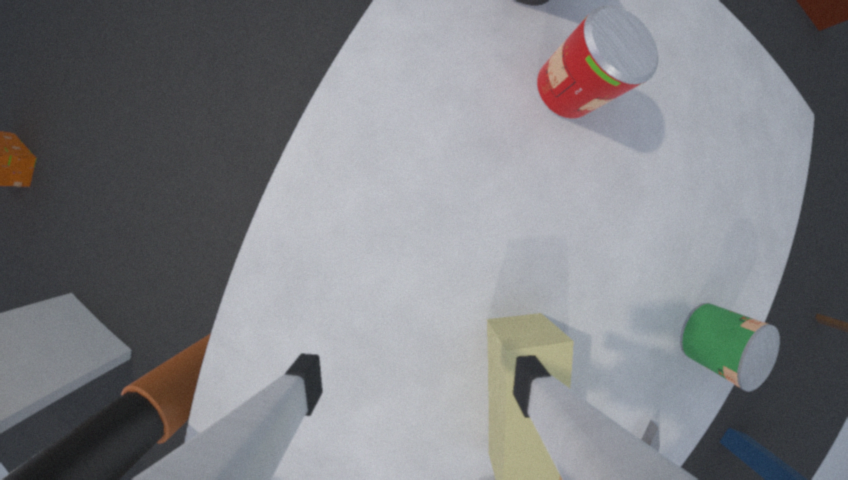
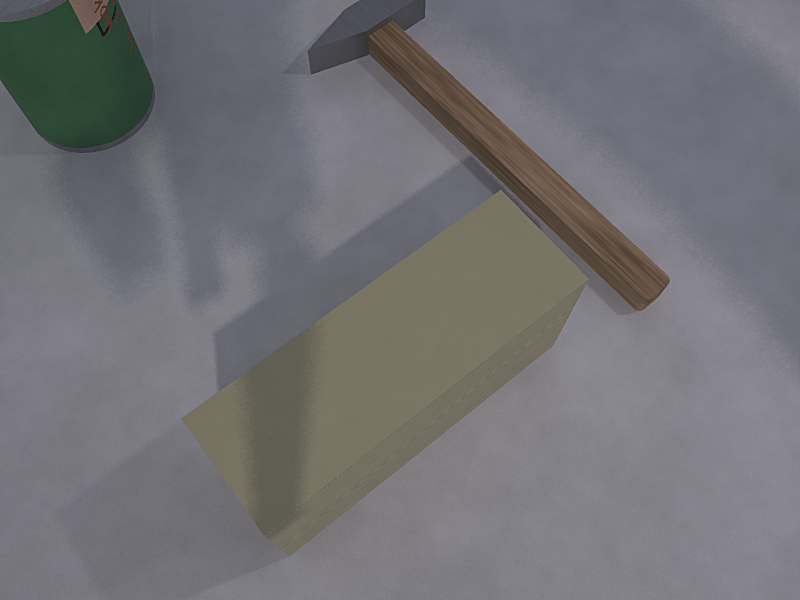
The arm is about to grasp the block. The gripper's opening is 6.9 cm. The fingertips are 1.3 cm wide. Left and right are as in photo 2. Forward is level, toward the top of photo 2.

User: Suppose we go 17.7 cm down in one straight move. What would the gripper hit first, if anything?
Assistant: Nothing
